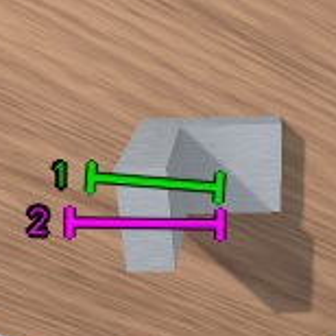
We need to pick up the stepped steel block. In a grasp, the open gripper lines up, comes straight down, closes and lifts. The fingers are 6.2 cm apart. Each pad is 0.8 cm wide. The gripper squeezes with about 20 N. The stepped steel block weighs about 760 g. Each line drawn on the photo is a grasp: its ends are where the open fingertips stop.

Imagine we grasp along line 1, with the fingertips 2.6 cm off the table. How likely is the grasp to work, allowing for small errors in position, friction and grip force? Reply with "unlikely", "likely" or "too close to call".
likely
